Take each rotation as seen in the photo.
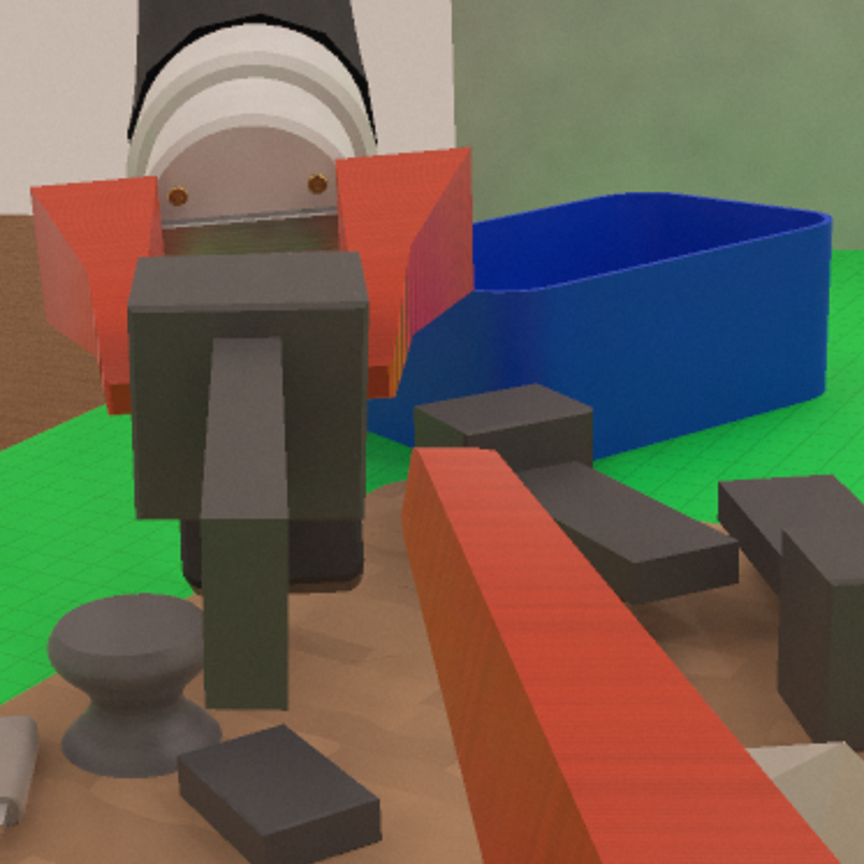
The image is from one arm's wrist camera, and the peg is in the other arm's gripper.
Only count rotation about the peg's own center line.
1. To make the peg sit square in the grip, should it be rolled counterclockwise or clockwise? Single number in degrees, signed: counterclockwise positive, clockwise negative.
3
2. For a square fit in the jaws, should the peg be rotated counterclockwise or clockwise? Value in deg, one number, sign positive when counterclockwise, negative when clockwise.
3
